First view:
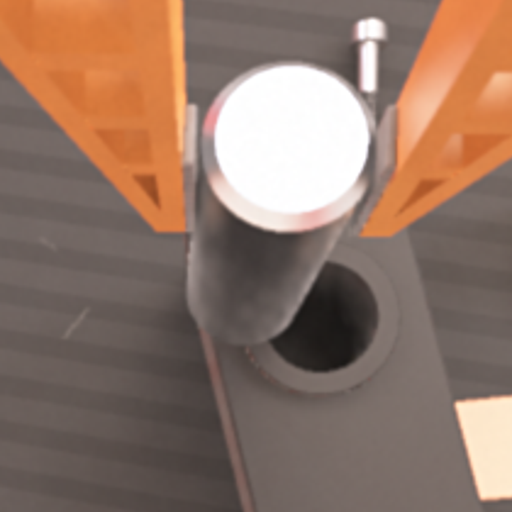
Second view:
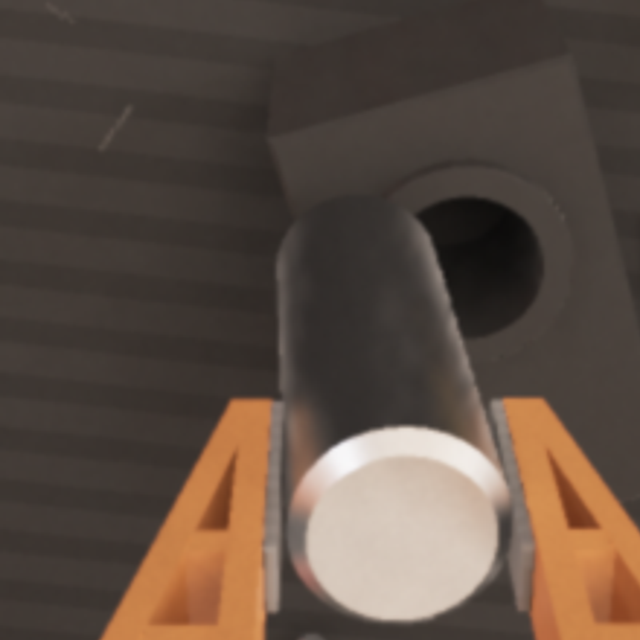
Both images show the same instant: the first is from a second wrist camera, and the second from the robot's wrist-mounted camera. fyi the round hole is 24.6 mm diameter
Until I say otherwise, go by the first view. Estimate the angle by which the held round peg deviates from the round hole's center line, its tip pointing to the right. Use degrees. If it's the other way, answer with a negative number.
-2.8
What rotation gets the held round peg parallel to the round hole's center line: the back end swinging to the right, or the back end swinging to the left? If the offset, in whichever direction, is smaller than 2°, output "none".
Left
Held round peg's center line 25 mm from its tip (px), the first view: [254, 254]
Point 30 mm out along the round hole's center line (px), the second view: [485, 364]
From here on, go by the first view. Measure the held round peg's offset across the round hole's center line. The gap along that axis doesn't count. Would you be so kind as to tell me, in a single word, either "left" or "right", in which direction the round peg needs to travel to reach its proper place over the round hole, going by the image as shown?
right
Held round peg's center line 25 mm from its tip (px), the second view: [367, 335]
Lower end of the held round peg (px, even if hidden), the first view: [242, 292]
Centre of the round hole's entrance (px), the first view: [320, 316]
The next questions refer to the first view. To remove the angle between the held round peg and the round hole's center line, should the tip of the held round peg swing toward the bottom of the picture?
No
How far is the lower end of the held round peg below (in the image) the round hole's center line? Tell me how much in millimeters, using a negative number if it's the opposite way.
-4.4
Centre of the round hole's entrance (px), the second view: [465, 269]
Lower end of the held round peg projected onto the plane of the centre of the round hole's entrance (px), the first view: [241, 298]
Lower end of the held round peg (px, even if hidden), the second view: [355, 263]
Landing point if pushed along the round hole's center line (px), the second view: [354, 249]
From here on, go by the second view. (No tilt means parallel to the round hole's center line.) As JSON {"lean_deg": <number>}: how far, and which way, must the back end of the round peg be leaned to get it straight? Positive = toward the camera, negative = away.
{"lean_deg": -1.8}
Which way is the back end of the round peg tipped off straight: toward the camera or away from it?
The back end is tipped toward the camera.
